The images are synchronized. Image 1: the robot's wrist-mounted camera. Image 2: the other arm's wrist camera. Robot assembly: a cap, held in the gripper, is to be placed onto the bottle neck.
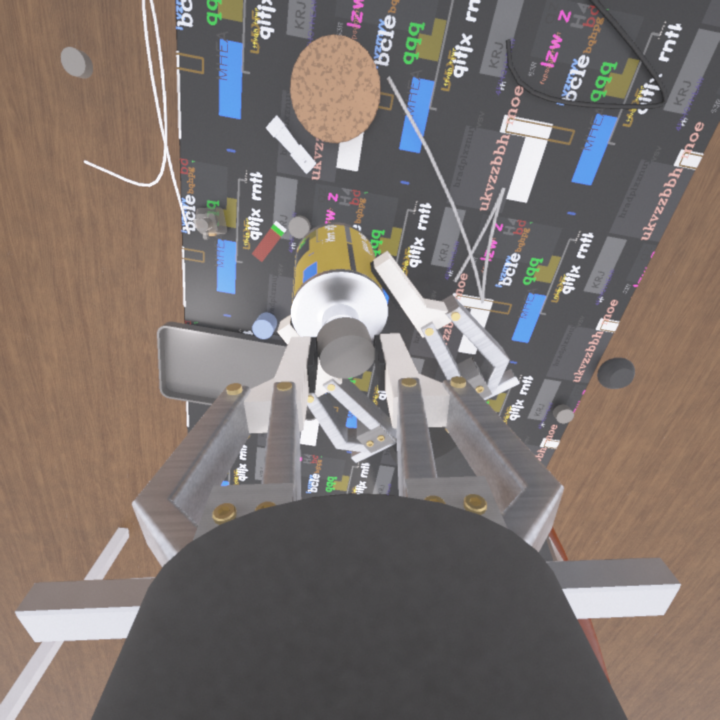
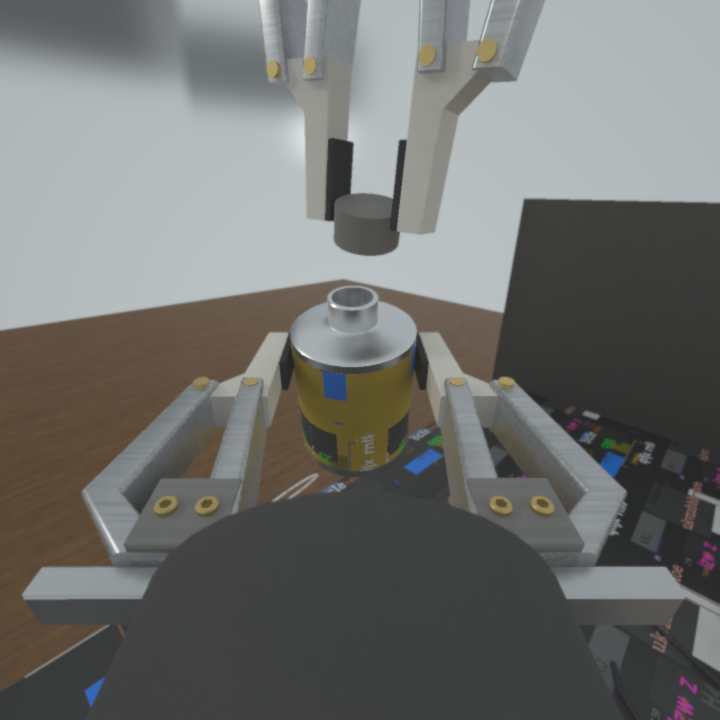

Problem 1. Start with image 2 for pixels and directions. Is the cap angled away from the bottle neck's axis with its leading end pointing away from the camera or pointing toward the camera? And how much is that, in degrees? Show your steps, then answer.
Leading end at x=366, y=241
10 mm back along its center line: x=368, y=212
If it were straight, that would be at x=366, y=211
The difference has a component of 0.7 px toward the camera
At about 0.91 px/mm, that's 0.7 / 0.91 = 0.8 mm
Its rear end leans asin(0.8 / 10) = 5° that way, so its leading end points away from the camera
Final answer: away, 5 degrees
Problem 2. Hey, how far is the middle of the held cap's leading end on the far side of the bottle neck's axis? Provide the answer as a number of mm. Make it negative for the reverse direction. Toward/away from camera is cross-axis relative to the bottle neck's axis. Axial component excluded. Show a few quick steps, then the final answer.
Image 2: leading end at x=366, y=241, bottle neck at x=352, y=296
Image 1: leading end at x=342, y=338, bottle neck at x=341, y=331
Let g be the gap along the axis, d the offset away from image 2's camera, and s the offset to the right in image 2
s ≈ 5.0 mm
In image 2 it looks 18.7 mm out along the axis: 0.89 g + 0.46 d - 0.01 s = 18.7
In image 1 it looks 2.9 mm out along the axis: 0.6 g - 0.69 d - 0.41 s = 2.9
Solving: g = 17.1 mm, d = 7.7 mm
Final answer: 7.7
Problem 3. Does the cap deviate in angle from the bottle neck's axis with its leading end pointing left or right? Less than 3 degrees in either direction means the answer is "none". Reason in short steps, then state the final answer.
Leading end at x=366, y=241
10 mm back along its center line: x=368, y=212
If it were straight, that would be at x=366, y=211
The difference has a component of 2.5 px right
At about 3.05 px/mm, that's 2.5 / 3.05 = 0.8 mm
Its rear end leans asin(0.8 / 10) = 5° that way, so its leading end points left
Final answer: left
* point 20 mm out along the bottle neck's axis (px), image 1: x=343, y=359
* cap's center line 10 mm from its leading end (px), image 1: x=346, y=354
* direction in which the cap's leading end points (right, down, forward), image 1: [-0.18, -0.66, 0.73]
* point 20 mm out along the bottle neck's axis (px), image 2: x=351, y=241
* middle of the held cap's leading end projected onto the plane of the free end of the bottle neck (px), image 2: x=366, y=286
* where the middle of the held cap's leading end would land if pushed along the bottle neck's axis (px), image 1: x=340, y=315
